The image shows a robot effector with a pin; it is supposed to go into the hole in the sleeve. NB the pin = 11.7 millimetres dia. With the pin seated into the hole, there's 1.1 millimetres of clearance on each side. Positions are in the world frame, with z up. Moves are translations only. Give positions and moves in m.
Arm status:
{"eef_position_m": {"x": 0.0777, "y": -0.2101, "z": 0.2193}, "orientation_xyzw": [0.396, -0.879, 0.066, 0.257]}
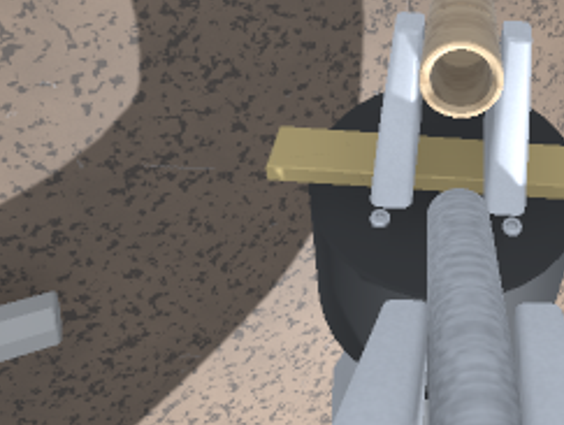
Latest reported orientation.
[0.396, -0.879, 0.066, 0.257]
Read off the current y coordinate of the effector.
-0.2101 m
